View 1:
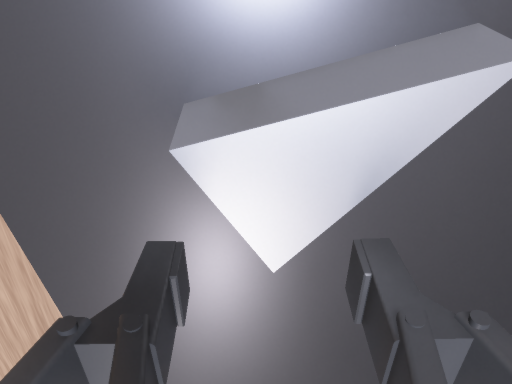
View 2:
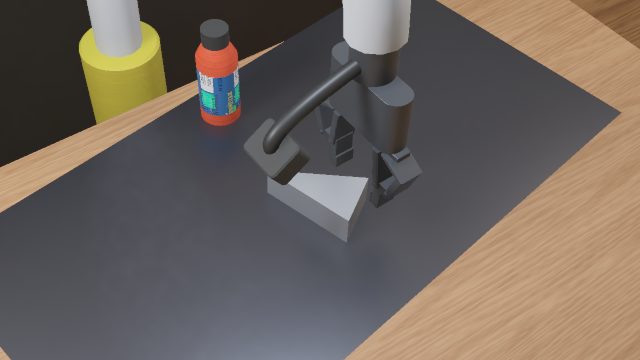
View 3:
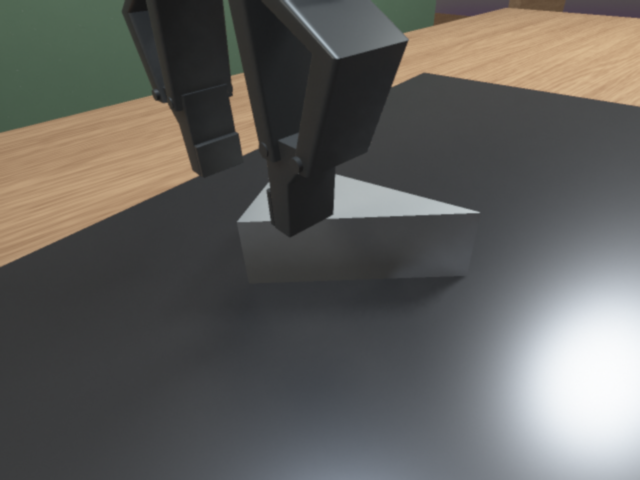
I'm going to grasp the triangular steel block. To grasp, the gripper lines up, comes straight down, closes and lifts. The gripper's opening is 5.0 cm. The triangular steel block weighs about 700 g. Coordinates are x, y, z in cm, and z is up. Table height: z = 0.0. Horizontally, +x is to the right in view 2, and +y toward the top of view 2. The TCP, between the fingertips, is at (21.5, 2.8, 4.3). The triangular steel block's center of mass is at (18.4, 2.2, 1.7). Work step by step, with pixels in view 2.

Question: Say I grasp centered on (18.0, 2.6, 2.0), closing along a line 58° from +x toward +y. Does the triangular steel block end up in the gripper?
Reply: Open fingertips: (308, 211) and (336, 178)
Their height above the table: 2.0 cm
Way in: clear.
The fingers overlap it by 1.3 cm from their tips.
Width at the pads: 4.0 cm
Once gripped, the pads press on it about 15° from head-on.
Weight: about 700 g
Center of mass: (327, 200), 0.6 cm horizontally from the middle of where it's gripped
The pads can hold that.
Answer: Yes.
